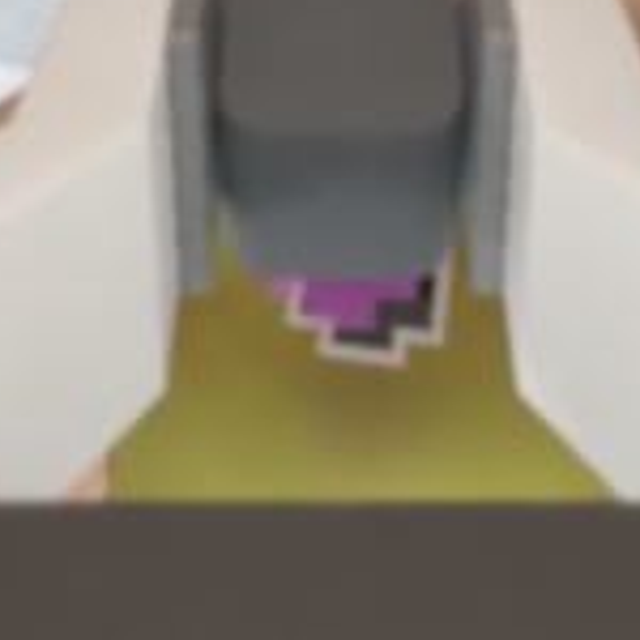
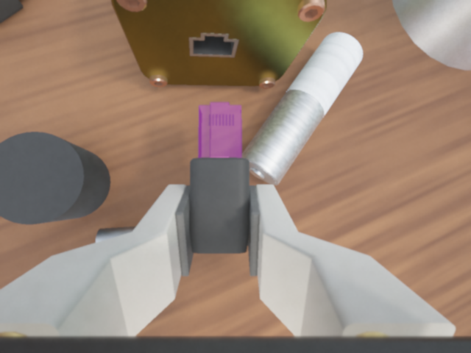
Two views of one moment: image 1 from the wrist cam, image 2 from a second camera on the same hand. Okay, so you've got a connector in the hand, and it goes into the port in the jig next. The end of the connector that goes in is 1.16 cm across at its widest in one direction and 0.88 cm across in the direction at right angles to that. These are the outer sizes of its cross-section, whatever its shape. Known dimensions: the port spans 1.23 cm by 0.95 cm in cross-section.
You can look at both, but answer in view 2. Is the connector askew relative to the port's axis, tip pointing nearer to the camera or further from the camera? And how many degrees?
0°
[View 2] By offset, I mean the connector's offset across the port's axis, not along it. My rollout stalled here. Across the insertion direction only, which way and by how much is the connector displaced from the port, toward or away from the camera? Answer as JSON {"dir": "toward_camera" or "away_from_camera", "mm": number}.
{"dir": "toward_camera", "mm": 4.6}
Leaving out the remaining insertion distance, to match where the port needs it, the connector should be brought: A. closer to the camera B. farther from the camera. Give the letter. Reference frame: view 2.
B
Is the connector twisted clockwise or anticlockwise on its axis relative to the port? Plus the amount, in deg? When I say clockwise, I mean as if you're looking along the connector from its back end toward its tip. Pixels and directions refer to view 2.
anticlockwise, 8°
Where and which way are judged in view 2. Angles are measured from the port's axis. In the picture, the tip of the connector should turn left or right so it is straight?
left
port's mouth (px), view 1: (370, 282)
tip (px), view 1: (341, 257)
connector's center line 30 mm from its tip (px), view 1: (341, 101)
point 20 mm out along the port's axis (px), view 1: (362, 205)
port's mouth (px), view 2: (213, 47)
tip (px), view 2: (220, 108)
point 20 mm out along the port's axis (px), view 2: (216, 110)
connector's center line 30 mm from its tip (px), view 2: (220, 215)
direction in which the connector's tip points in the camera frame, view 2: [0.00, -1.00, 0.09]
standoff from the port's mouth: 21.0 mm
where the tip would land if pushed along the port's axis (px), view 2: (217, 38)
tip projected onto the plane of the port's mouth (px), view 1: (352, 334)
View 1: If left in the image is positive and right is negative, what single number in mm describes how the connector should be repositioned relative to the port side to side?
-2.2 mm
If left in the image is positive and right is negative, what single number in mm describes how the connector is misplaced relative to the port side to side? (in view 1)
+2.2 mm
